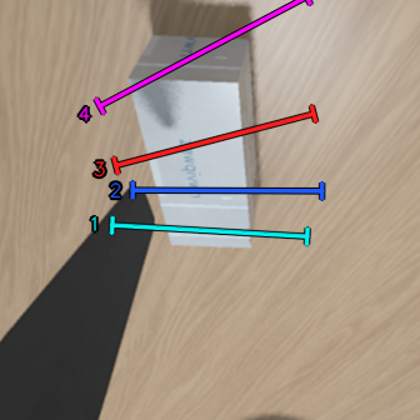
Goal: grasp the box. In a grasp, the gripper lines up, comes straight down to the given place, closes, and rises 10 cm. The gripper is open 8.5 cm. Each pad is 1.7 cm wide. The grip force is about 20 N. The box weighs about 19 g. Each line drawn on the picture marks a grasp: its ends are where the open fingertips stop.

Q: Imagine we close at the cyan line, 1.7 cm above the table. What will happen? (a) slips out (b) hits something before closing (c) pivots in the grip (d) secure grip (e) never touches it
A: d
